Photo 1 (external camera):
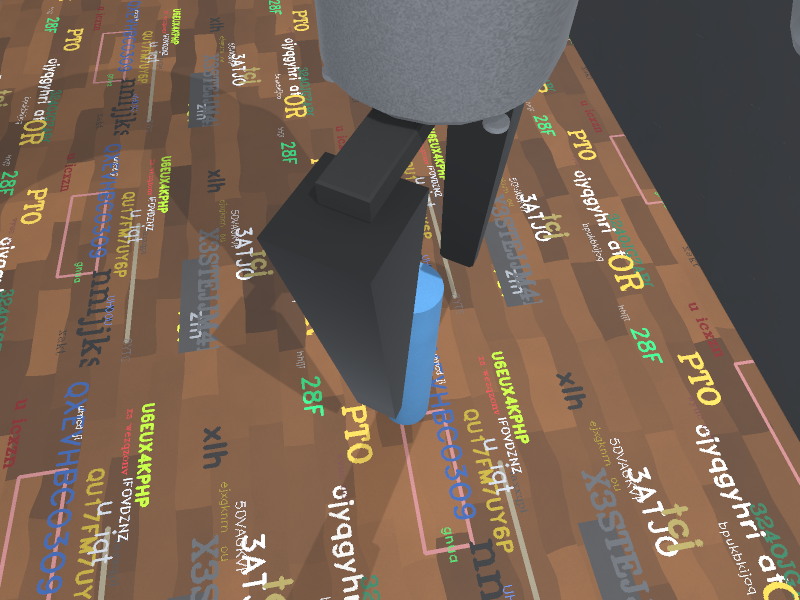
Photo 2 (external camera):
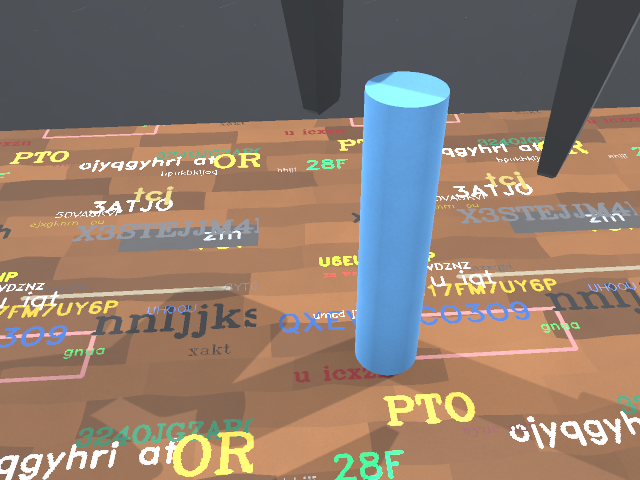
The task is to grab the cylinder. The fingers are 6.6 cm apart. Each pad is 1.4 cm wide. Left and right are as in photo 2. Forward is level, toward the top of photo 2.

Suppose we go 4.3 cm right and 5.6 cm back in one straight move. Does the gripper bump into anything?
Yes
